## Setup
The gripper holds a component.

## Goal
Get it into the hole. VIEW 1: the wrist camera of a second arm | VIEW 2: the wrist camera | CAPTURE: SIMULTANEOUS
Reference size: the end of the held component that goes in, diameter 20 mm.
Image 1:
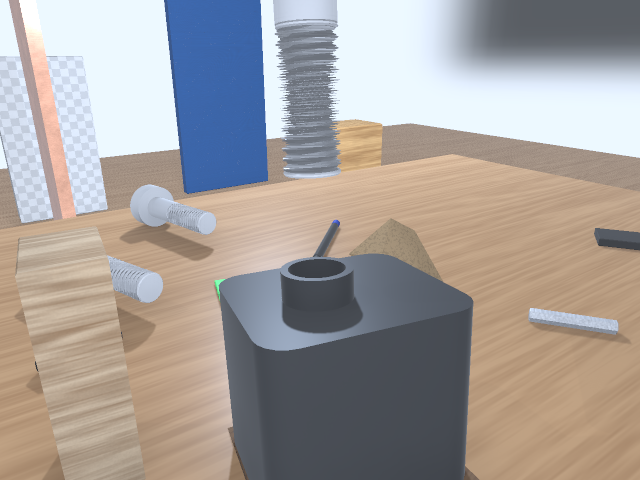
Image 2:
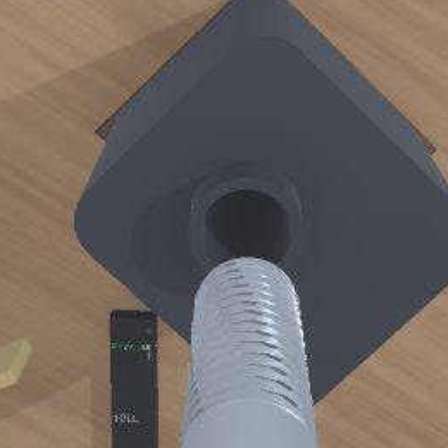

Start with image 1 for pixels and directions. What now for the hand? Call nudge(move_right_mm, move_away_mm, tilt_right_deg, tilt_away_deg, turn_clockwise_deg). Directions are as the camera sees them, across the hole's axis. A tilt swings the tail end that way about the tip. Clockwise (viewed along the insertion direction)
nudge(0.1, 0.1, 0, 0, 0)
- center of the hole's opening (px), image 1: (316, 268)
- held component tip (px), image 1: (312, 174)
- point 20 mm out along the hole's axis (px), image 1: (314, 212)
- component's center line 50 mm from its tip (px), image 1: (305, 10)
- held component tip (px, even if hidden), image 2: (246, 303)
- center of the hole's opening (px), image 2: (246, 232)
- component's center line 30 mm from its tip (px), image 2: (248, 395)
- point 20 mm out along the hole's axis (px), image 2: (247, 272)
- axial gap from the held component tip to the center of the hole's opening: 0.0331 m
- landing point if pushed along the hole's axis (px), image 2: (246, 232)
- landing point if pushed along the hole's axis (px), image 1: (316, 268)
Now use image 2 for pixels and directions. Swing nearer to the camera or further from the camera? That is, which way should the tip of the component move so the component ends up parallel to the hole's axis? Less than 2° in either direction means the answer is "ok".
ok
